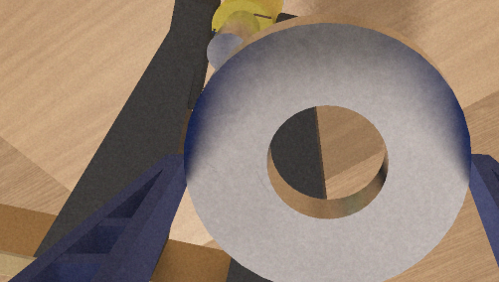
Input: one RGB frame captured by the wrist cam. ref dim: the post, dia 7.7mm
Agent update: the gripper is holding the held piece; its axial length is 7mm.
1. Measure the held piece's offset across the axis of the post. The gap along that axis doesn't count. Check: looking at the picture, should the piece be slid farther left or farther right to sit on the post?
Farther left

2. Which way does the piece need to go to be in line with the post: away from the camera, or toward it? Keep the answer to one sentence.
It needs to go toward the camera.

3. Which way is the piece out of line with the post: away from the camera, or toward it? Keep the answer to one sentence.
It is out of line away from the camera.
